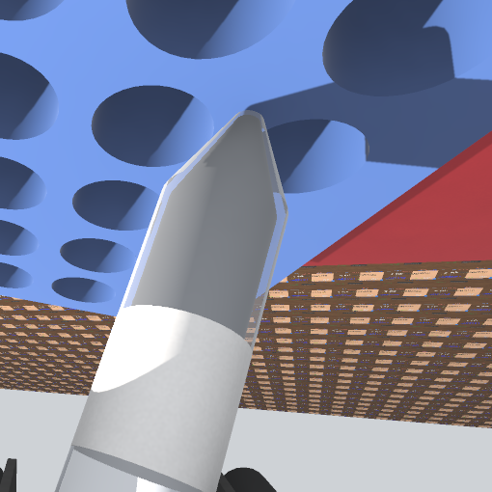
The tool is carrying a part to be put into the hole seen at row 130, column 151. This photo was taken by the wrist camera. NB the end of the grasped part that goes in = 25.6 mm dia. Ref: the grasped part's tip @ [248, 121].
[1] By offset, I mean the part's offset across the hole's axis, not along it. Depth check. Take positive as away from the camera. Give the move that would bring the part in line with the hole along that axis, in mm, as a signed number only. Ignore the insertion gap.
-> +6
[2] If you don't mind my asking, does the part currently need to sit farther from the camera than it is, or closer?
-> farther
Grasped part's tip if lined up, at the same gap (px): [150, 138]
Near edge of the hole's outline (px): [149, 85]
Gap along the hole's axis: 2 mm
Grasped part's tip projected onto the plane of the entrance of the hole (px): [249, 111]
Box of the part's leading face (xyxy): [233, 110, 264, 131]
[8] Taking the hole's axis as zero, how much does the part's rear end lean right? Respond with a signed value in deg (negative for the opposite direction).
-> -11
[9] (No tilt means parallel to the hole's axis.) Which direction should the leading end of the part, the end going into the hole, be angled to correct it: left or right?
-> left
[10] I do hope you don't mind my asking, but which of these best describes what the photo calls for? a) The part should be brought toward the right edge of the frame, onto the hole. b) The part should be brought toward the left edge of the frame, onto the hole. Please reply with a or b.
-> b
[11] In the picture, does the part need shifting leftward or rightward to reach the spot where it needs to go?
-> It needs shifting leftward.
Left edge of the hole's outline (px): [91, 130]
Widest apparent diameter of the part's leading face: 30 px
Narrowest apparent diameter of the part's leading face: 21 px
